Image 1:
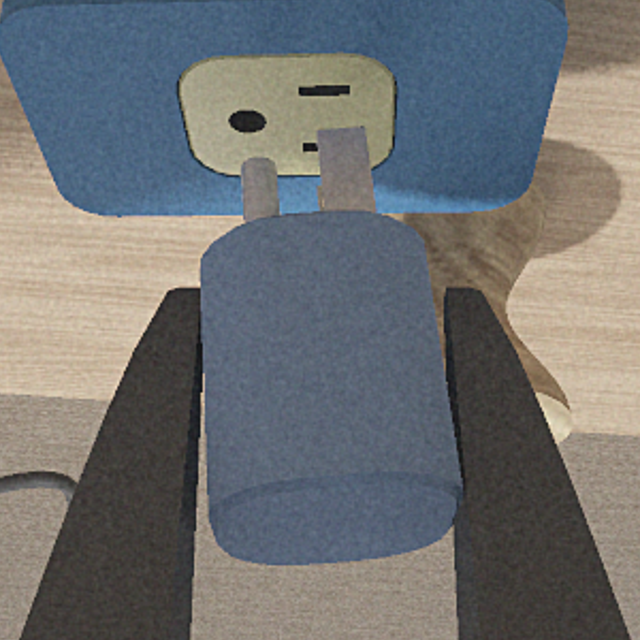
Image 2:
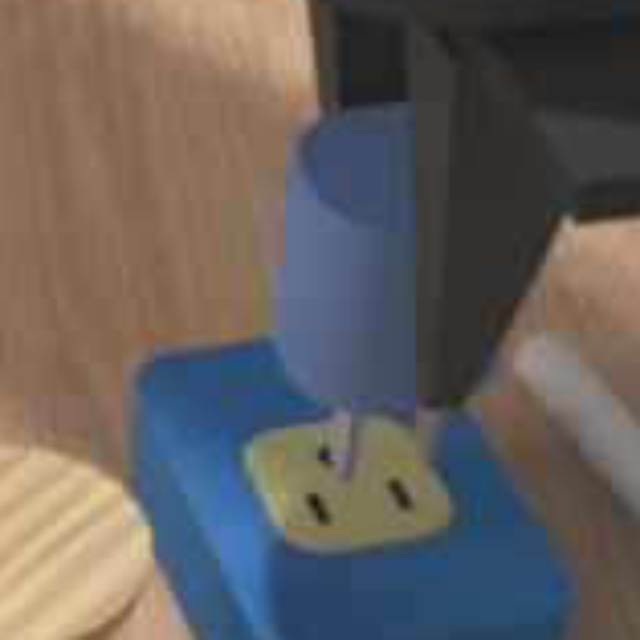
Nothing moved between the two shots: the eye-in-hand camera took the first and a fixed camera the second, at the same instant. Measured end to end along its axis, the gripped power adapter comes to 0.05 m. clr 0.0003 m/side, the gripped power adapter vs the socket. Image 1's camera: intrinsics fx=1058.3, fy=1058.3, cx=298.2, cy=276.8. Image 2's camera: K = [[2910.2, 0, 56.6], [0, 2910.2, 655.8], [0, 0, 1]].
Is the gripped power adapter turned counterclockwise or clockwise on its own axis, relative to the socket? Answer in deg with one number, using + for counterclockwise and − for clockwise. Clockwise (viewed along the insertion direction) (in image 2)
-1
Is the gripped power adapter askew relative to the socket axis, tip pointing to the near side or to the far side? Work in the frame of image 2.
Far side
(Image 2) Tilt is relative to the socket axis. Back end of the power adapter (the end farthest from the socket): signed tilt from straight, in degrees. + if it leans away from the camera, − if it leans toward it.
-5°
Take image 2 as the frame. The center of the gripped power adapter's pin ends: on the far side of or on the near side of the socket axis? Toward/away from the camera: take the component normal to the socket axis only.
Near side
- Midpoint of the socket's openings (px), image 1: (289,120)
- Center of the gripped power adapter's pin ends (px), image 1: (301,161)
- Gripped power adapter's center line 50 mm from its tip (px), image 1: (336,526)
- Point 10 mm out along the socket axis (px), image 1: (287,179)
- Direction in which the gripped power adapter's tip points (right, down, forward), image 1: [-0.08, -0.87, 0.49]
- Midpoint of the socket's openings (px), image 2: (347,480)
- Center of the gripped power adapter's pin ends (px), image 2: (371,440)
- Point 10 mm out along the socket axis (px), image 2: (352,427)
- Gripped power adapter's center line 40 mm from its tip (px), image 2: (403,224)
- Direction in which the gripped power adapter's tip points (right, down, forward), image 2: [-0.03, 0.68, 0.74]
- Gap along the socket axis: 8.7 mm
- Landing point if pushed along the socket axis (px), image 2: (366,486)
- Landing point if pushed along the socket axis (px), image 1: (302,110)
